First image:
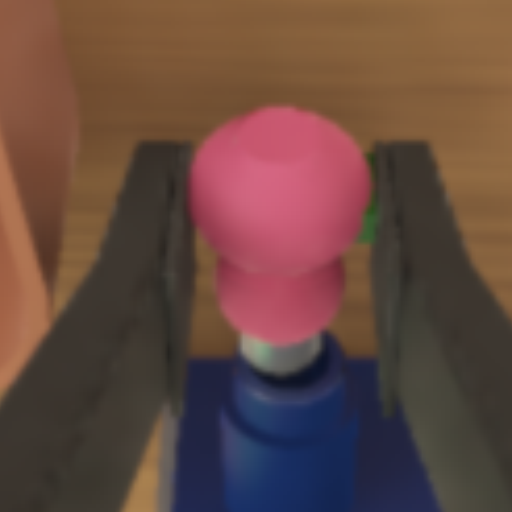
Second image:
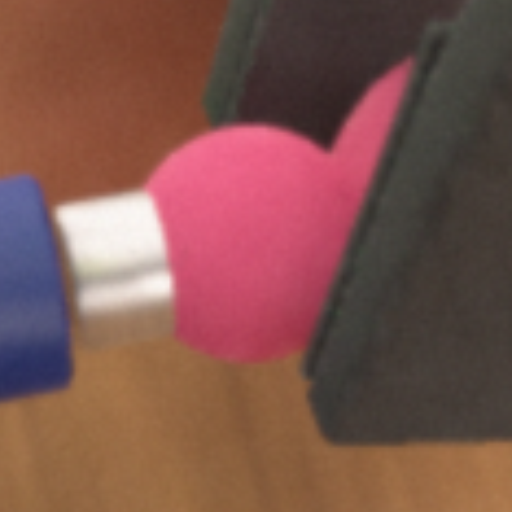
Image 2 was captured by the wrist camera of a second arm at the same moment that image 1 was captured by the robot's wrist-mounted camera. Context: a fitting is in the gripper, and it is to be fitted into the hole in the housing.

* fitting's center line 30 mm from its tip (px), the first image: (279, 181)
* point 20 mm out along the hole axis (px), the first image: (290, 255)
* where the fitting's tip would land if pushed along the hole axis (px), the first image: (280, 349)
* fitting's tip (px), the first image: (280, 343)
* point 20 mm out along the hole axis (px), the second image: (336, 226)
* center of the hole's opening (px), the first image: (289, 358)
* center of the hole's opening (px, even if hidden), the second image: (52, 280)
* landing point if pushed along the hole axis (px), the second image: (50, 283)
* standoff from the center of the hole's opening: 1.2 mm

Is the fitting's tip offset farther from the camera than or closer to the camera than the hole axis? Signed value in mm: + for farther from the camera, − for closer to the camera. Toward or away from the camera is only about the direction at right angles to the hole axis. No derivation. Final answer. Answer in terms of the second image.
2.1

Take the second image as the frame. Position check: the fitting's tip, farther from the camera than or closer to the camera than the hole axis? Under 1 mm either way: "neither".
farther
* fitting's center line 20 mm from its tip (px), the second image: (347, 224)
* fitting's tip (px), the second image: (66, 280)
